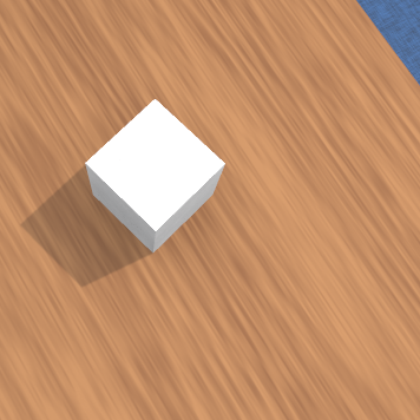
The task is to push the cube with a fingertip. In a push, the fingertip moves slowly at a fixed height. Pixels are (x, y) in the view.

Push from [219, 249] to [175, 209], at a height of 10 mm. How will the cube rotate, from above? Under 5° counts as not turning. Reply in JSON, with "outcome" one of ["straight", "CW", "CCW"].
{"outcome": "straight"}
